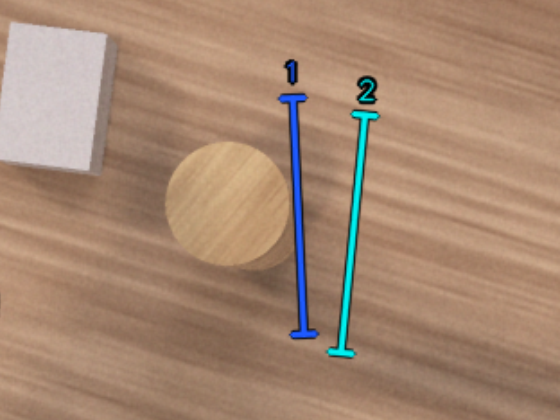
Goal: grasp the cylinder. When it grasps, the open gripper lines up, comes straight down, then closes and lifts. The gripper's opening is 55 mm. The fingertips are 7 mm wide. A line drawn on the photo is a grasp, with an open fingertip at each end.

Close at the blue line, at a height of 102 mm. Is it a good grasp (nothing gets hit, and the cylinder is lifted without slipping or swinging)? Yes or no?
No
